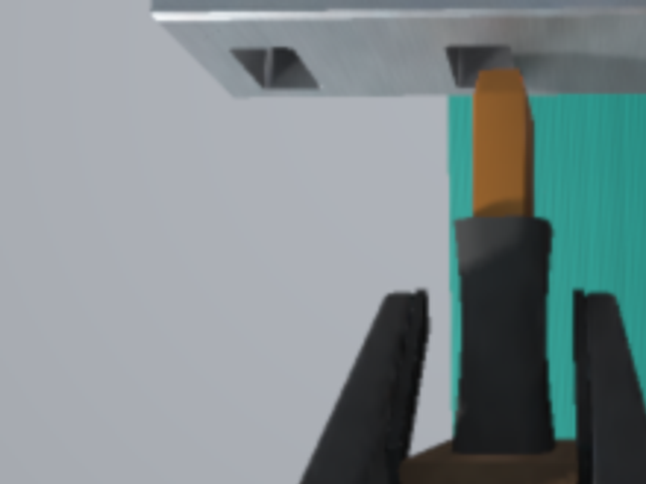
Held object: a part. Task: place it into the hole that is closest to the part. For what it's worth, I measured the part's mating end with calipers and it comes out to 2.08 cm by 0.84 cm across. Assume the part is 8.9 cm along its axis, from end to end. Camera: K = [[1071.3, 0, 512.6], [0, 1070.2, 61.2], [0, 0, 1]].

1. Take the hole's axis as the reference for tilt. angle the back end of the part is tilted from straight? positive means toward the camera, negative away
-3°
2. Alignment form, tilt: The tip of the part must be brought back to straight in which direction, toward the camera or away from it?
The tip must be brought back 3° away from the camera.
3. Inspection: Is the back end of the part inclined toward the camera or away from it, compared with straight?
The back end is inclined 3° away from the camera.
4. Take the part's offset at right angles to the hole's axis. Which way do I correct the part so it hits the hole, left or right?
left
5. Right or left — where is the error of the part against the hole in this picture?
Right
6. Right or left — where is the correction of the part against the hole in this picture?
Left
